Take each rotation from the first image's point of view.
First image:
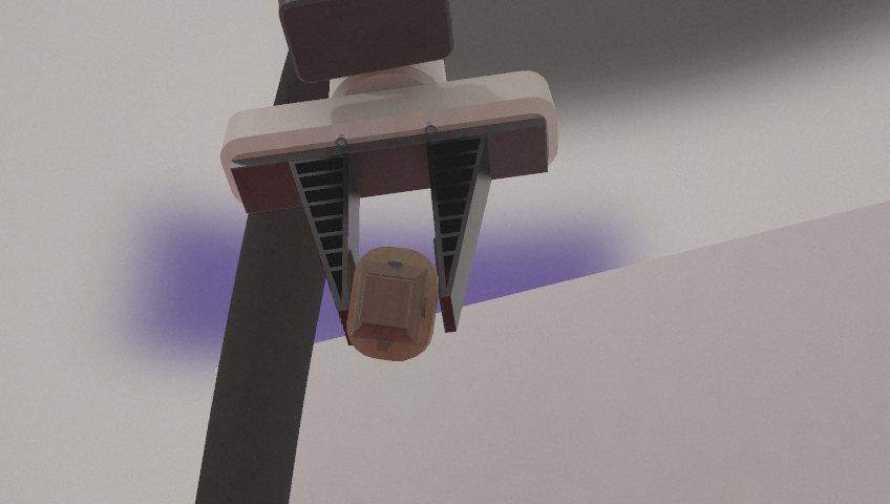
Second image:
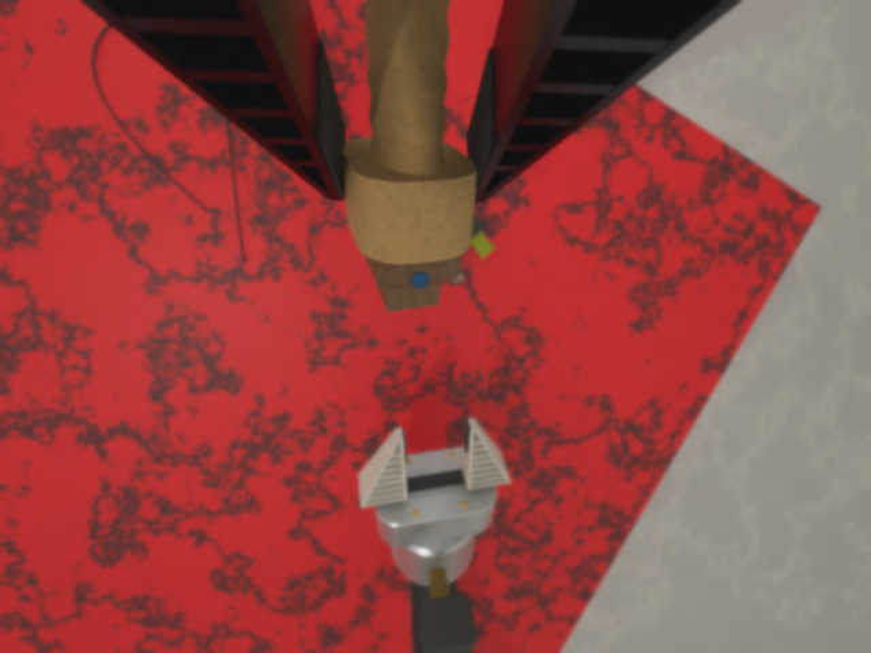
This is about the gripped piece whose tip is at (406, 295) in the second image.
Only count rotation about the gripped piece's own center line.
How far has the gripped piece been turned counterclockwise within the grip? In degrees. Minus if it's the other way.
-15
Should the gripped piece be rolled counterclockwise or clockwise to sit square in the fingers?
Counterclockwise
